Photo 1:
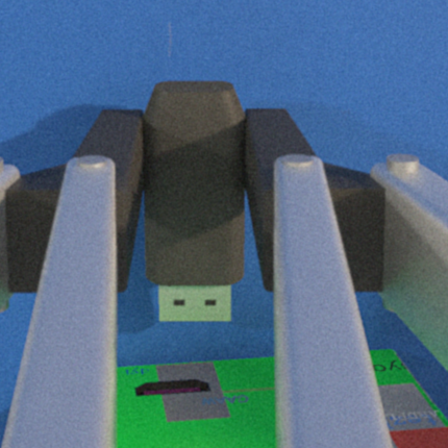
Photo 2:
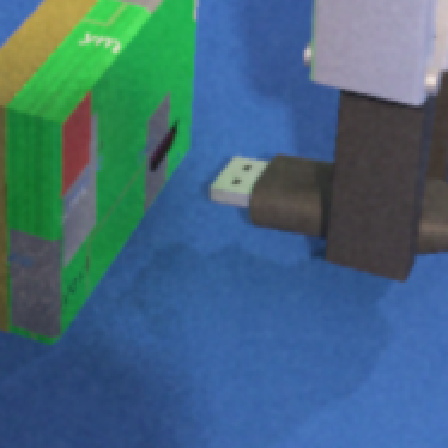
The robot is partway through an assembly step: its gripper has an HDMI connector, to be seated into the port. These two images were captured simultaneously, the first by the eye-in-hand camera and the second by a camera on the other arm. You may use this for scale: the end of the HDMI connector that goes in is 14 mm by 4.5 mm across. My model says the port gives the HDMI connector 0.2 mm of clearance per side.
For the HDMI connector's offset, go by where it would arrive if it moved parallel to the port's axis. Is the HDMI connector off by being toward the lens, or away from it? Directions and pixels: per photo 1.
Away from the lens, 0.8 mm.
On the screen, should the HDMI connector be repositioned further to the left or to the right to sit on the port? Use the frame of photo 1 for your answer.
It should be repositioned further to the left.
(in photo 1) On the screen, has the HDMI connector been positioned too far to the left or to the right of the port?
It has been positioned too far to the right.
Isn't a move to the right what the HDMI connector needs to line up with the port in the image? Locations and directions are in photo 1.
No
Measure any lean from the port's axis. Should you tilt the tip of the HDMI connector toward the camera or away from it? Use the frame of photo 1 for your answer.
toward
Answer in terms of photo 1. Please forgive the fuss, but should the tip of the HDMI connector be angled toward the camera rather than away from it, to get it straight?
Yes
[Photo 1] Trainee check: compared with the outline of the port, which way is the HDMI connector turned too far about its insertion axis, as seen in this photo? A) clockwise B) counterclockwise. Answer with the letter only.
A
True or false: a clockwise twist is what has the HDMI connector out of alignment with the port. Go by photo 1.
True
